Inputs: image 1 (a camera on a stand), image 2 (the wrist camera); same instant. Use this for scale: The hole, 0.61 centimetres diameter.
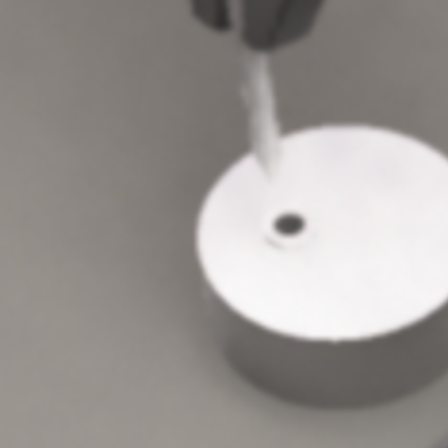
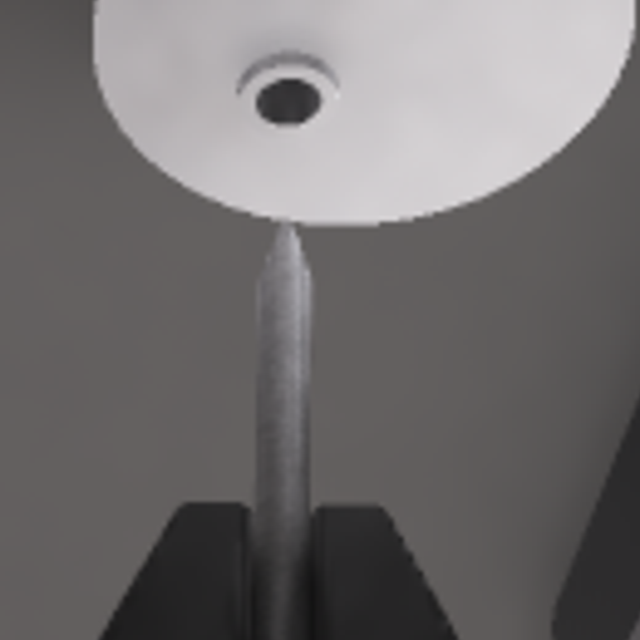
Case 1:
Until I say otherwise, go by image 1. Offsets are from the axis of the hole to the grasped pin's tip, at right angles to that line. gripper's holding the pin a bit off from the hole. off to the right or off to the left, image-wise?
to the left
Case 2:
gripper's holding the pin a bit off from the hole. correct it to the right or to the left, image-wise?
to the right
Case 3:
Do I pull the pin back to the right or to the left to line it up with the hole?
right
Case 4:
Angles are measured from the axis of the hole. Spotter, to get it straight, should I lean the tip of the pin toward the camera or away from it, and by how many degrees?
Away from the camera, 2°
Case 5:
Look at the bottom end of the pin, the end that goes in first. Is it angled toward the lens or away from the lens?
toward
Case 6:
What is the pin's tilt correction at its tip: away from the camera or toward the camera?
The tip needs 2° away from the camera.
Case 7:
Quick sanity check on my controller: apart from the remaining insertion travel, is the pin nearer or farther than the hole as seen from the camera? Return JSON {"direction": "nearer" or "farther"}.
{"direction": "nearer"}
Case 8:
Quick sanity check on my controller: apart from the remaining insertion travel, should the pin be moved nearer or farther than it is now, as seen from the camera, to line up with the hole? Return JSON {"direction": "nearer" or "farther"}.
{"direction": "farther"}
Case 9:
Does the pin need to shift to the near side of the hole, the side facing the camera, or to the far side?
far
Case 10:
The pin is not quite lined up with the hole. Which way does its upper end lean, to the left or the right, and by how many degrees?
To the left, 3°
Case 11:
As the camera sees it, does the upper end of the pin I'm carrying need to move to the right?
Yes
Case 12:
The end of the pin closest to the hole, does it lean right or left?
It leans right.
